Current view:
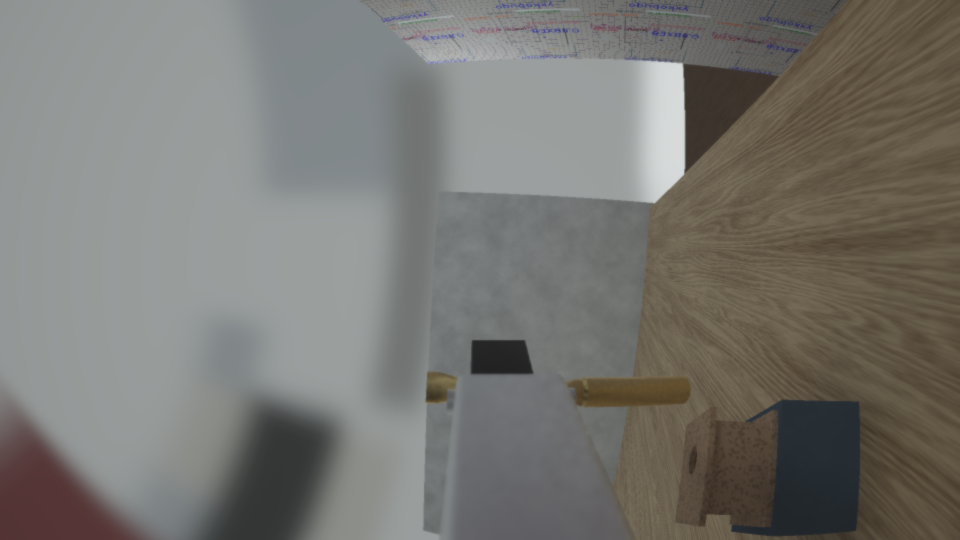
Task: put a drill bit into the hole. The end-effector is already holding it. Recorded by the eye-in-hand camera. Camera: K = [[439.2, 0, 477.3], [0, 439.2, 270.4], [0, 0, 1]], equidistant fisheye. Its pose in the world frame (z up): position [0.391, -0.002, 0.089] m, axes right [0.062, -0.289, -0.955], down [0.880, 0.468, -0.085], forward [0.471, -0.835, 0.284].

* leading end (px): (684, 390)
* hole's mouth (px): (692, 460)
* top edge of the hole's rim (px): (694, 445)
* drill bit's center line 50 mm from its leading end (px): (538, 391)
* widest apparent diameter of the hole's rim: 30 px
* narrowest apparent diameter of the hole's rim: 7 px
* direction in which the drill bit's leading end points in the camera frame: [0.99, 0.07, 0.09]
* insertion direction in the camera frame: [0.96, 0.08, -0.28]
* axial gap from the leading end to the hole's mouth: 5.3 mm
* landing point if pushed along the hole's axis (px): (699, 391)
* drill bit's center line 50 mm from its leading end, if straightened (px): (536, 374)

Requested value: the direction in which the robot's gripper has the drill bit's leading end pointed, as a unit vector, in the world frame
[0.16, -0.33, -0.93]

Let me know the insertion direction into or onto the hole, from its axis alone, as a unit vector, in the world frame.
[0.00, 0.00, -1.00]

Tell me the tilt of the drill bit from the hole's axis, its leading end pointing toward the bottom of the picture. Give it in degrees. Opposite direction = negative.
-7

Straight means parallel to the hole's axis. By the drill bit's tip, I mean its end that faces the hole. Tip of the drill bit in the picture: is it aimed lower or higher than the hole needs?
higher

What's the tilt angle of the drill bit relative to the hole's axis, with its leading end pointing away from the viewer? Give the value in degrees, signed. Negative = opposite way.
+20

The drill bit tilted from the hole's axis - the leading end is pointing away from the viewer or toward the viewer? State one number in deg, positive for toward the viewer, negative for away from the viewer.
-20

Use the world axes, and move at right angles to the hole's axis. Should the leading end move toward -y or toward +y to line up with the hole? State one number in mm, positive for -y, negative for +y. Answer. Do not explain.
-17.9
